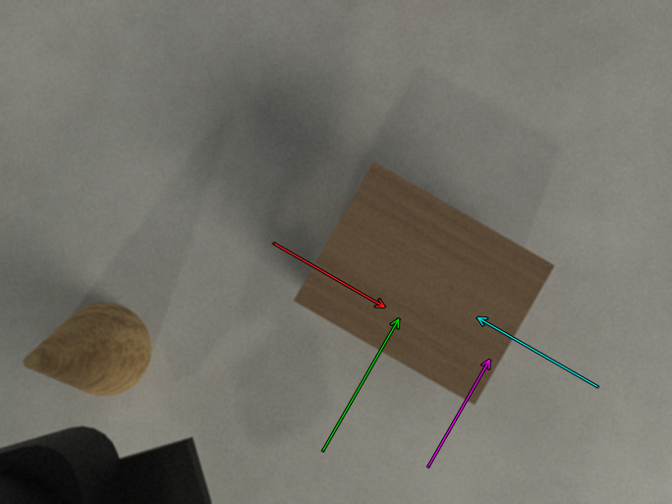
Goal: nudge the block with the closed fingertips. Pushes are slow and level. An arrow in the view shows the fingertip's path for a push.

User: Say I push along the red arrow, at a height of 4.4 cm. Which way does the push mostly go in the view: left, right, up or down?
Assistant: right

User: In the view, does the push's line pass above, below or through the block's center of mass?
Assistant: Below it

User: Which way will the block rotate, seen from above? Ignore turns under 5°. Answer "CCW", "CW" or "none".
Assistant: CCW
